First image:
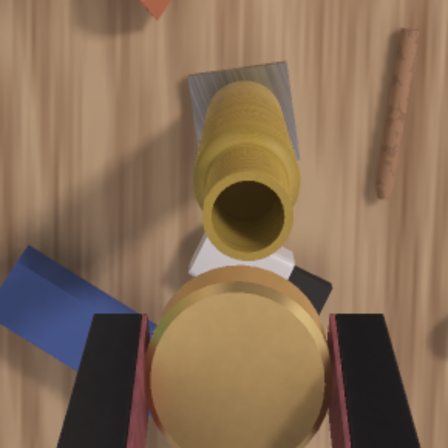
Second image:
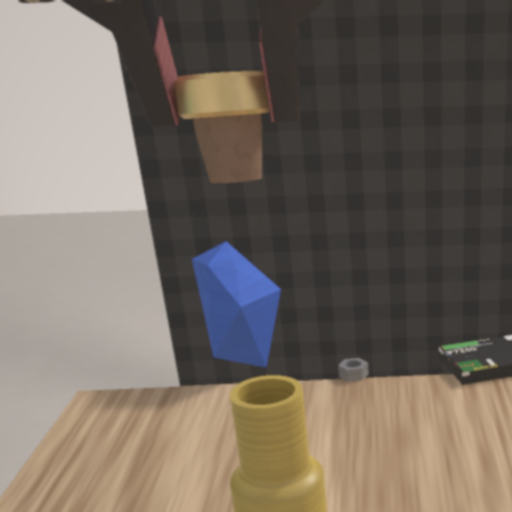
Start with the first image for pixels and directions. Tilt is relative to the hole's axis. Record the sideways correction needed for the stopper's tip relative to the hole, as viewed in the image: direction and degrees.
Left, 2°
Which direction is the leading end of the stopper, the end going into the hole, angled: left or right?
right
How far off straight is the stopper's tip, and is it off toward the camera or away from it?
6°, away from the camera
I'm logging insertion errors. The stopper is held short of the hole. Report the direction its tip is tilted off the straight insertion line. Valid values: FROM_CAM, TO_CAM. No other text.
FROM_CAM
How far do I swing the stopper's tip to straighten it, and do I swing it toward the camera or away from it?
6°, toward the camera
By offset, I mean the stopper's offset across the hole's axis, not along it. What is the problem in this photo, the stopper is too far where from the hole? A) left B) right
A
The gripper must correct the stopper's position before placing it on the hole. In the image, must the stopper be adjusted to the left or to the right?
To the right
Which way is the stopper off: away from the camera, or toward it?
toward
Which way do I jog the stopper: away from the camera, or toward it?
away
